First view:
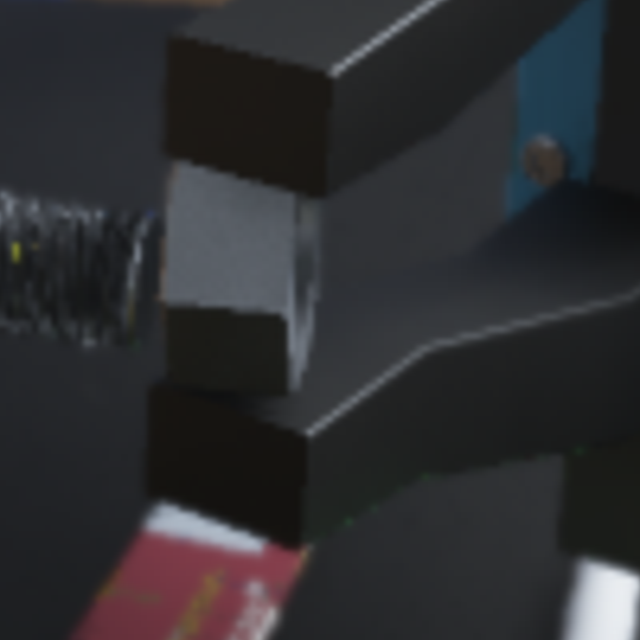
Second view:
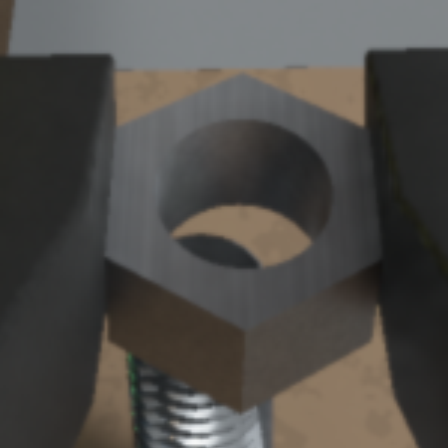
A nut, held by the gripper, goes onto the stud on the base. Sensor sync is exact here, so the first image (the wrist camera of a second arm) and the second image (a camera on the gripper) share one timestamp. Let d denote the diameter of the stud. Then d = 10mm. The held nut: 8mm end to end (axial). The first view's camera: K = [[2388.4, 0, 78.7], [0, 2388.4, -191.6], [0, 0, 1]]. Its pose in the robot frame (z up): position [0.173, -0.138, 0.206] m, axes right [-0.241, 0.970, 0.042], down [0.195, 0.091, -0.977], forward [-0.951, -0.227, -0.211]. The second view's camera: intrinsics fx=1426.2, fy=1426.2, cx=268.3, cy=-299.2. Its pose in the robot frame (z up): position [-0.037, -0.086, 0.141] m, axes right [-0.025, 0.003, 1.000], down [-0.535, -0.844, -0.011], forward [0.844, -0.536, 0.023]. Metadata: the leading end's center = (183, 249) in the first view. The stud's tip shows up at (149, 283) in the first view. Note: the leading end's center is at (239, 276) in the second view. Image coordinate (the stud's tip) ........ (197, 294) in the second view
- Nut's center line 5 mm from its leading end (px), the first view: (254, 255)
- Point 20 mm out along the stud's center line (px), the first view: (437, 323)
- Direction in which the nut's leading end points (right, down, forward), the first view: [-0.97, -0.05, 0.22]
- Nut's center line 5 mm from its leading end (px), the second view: (242, 226)
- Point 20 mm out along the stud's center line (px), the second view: (189, 75)
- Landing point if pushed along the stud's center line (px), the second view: (239, 298)
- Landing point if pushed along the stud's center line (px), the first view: (152, 244)

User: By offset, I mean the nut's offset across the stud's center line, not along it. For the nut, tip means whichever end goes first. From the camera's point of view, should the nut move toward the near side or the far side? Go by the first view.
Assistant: Toward the far side.

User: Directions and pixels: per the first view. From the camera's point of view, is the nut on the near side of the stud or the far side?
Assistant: The near side.

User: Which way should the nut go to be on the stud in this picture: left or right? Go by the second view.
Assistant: left
